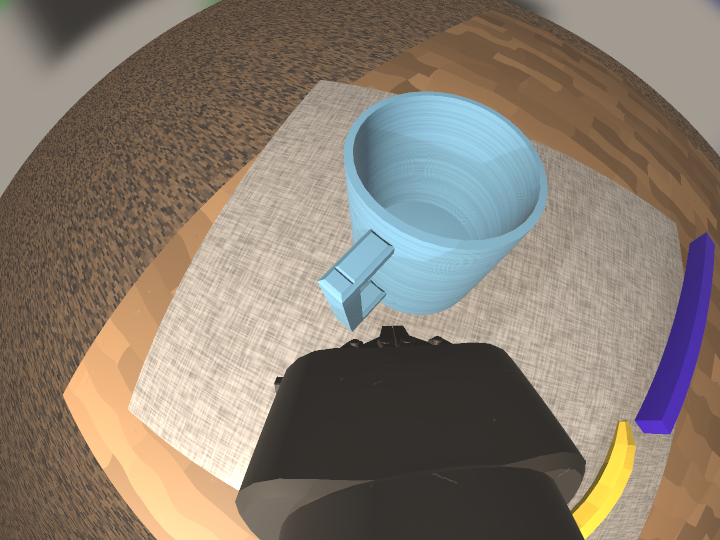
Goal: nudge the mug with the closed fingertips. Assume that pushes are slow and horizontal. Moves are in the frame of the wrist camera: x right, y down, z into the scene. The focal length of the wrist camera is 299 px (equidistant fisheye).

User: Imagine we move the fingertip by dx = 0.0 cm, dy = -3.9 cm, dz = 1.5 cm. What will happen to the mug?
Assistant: It slides, and turns clockwise by about 15° (seen from above).
